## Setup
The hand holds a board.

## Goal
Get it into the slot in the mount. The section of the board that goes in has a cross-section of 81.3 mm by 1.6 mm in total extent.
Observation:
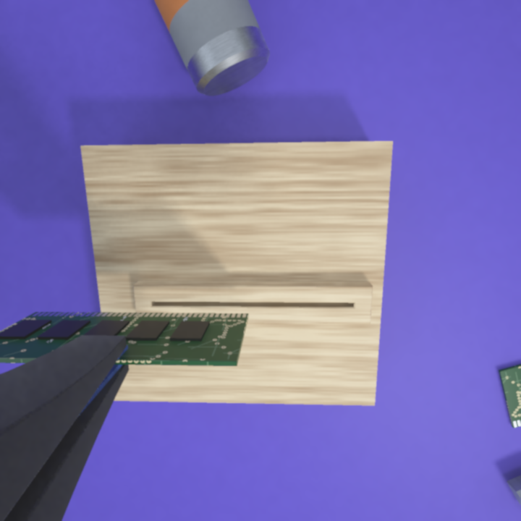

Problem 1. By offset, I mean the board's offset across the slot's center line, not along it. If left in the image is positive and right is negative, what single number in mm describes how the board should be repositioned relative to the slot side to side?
-40.8 mm

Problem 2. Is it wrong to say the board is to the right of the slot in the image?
Yes
